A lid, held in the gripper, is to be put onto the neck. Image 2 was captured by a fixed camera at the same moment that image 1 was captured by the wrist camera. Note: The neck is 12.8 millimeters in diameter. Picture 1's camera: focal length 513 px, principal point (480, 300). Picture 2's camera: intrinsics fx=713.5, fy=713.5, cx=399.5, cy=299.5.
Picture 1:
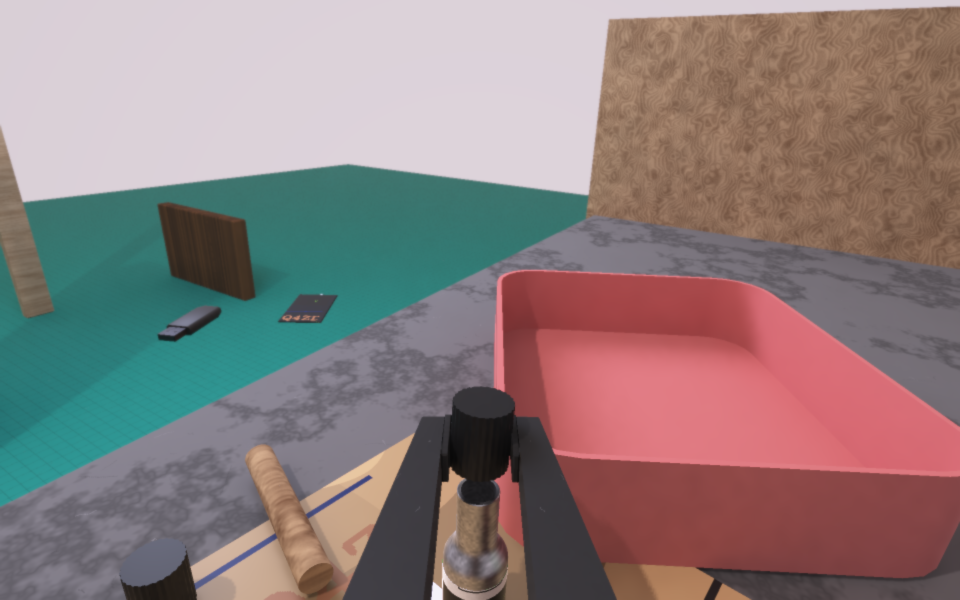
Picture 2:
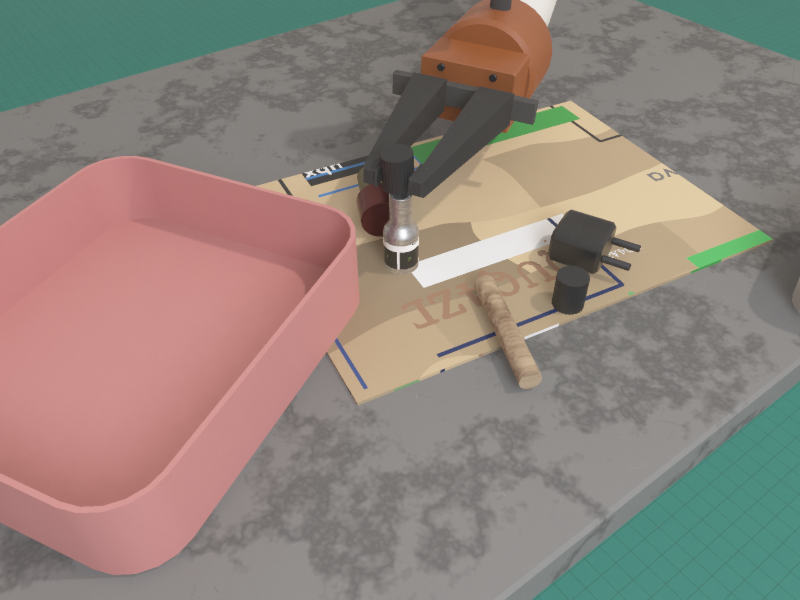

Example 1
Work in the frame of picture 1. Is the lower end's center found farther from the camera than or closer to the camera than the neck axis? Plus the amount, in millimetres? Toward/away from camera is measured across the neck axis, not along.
farther, 3 mm

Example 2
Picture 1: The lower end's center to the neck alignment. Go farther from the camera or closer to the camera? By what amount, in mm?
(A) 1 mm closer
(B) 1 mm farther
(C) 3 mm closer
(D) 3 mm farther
C

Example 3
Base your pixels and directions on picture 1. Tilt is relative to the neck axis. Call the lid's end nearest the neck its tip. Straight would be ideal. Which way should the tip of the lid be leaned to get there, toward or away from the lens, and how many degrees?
Away from the lens, 3°

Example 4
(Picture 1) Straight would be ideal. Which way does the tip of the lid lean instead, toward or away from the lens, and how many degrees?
Toward the lens, 3°

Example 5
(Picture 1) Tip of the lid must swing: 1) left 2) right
2

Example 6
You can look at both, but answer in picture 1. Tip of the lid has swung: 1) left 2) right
1
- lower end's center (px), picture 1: (478, 462)
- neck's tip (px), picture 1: (478, 489)
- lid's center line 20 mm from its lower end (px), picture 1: (483, 402)
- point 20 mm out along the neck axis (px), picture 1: (481, 432)
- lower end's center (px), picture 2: (398, 185)
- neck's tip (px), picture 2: (400, 193)
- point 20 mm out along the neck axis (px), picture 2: (400, 161)
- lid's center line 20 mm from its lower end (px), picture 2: (396, 153)
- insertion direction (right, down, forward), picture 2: [0.01, 0.74, 0.68]
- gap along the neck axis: 7 mm
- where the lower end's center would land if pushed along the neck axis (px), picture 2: (398, 196)
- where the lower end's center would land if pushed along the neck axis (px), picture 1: (477, 482)
